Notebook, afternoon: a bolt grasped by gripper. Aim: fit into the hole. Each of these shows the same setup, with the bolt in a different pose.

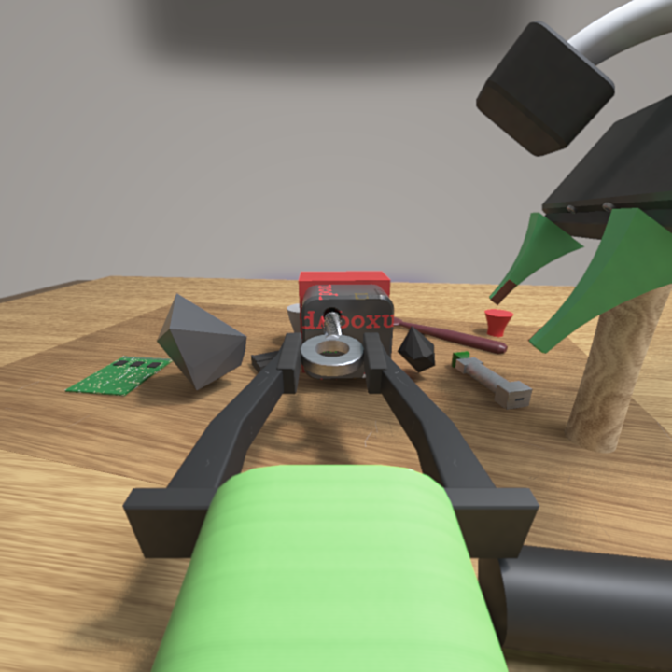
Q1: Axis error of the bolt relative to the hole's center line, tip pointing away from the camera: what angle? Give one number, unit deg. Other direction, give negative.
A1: -6.3
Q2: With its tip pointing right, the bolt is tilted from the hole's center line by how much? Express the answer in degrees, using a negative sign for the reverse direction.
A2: 3.2

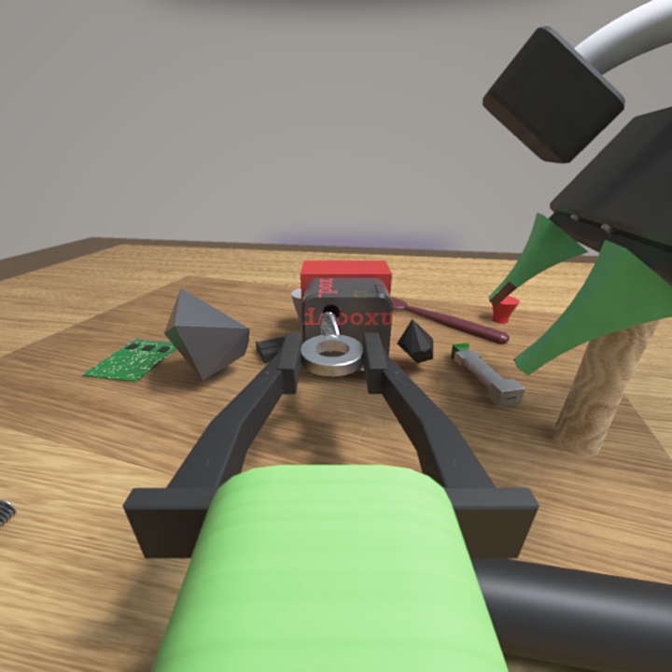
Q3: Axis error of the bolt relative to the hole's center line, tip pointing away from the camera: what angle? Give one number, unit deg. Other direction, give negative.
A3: -0.2
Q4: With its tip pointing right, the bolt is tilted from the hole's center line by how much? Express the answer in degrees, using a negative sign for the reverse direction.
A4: -3.5

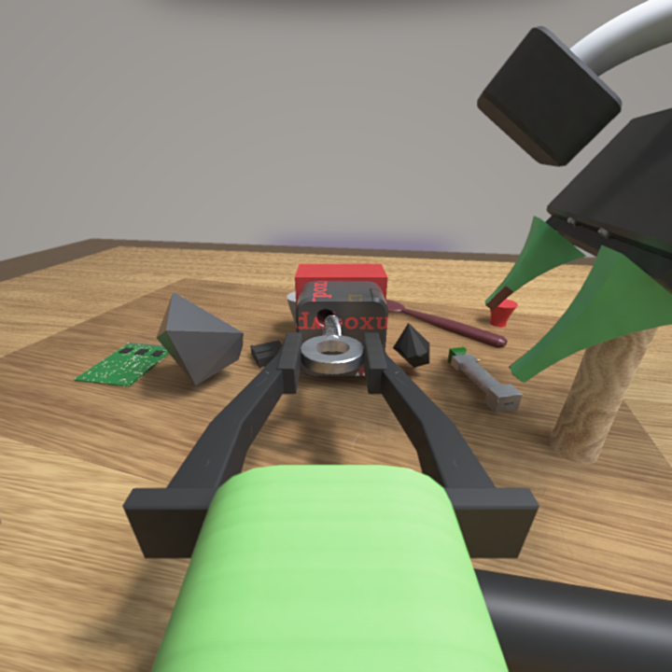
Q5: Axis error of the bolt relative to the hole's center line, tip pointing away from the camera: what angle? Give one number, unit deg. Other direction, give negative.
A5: 3.0
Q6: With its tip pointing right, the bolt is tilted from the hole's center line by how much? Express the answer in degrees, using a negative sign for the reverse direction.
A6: 0.1

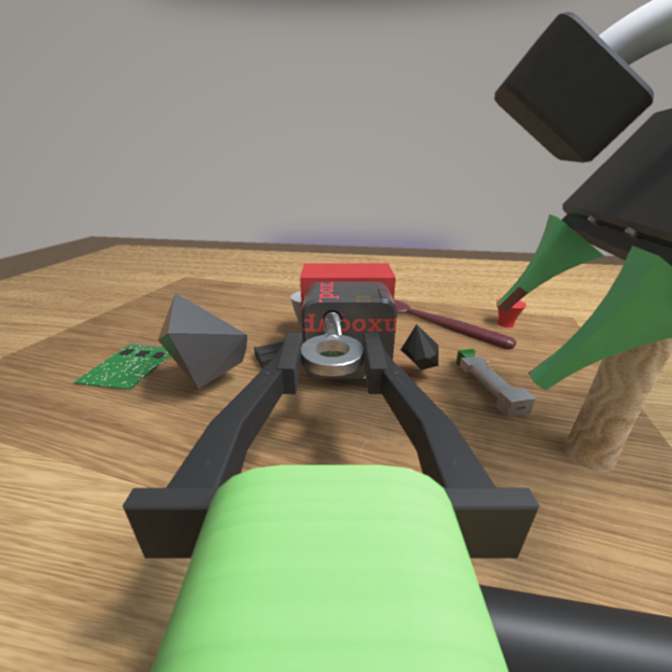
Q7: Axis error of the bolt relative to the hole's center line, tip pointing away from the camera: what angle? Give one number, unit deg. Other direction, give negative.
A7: 0.0
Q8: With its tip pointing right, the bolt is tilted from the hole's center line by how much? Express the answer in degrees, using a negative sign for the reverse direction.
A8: 0.0

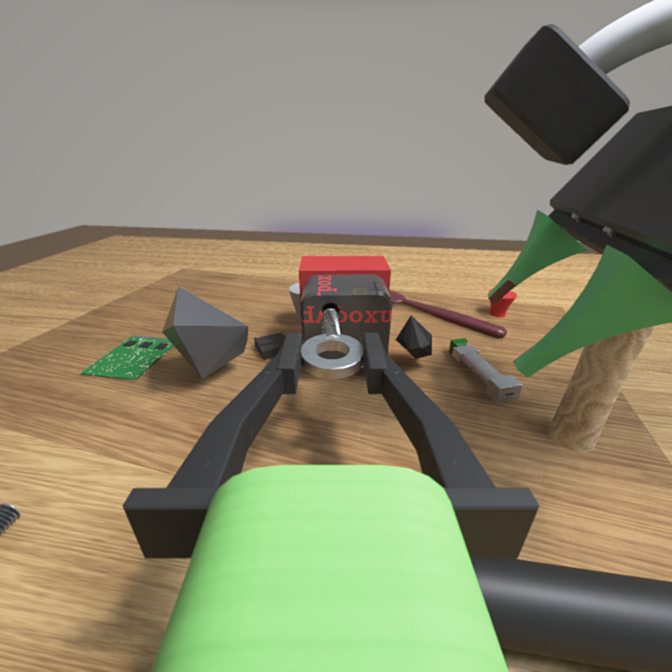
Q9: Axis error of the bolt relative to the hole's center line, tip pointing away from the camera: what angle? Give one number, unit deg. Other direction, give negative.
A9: -2.5
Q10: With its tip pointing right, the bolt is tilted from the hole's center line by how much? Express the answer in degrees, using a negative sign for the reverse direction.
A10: -1.1

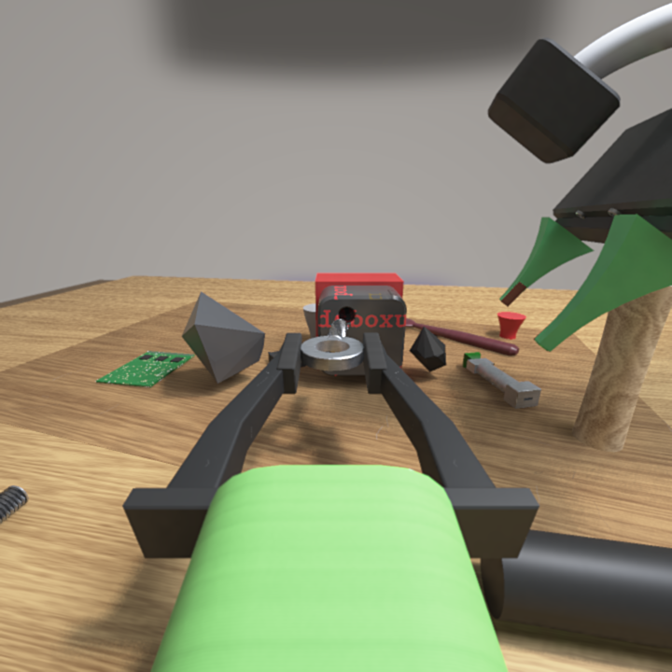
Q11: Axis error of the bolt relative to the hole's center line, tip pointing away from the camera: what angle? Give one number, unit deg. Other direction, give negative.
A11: 1.1
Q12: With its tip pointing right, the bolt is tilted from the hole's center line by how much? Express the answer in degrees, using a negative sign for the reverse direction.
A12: 6.0

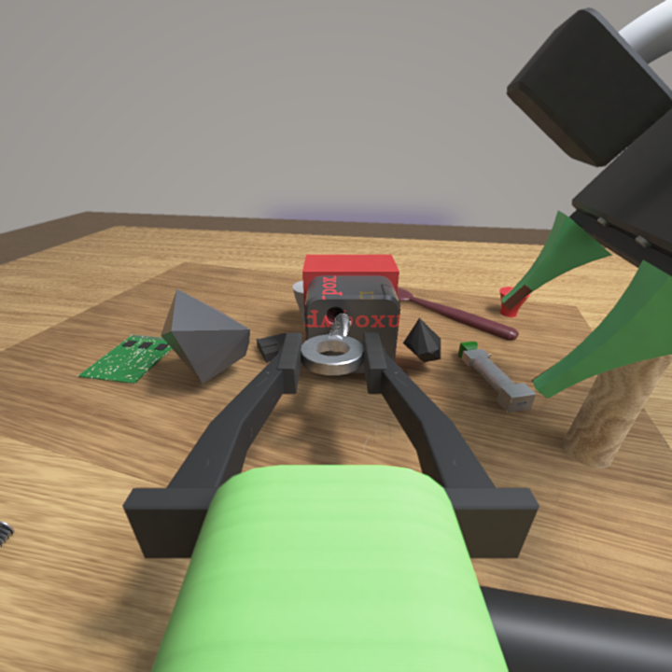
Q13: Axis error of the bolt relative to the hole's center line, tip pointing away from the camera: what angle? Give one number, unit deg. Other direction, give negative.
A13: 5.5
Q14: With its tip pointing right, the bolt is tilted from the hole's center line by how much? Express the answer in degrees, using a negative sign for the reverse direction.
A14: 8.6

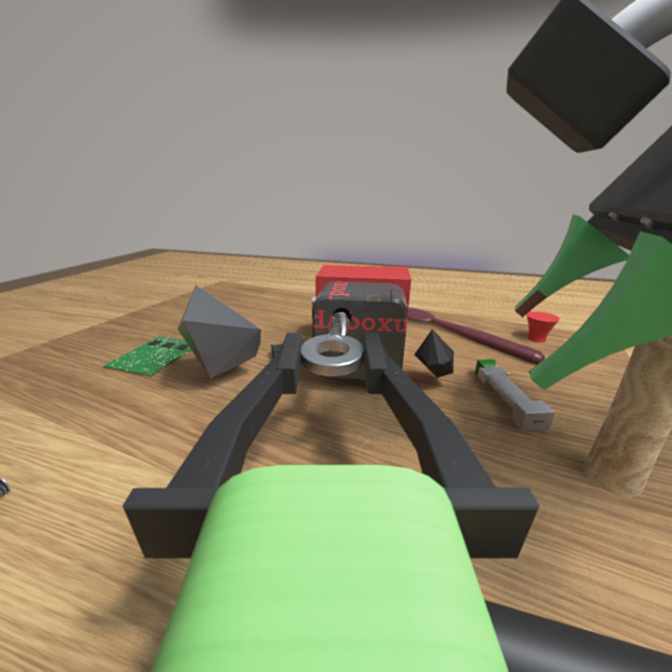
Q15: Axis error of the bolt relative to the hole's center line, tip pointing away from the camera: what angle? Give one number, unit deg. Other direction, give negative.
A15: -2.7
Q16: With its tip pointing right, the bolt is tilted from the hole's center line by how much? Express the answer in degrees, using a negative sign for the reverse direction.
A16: -1.5
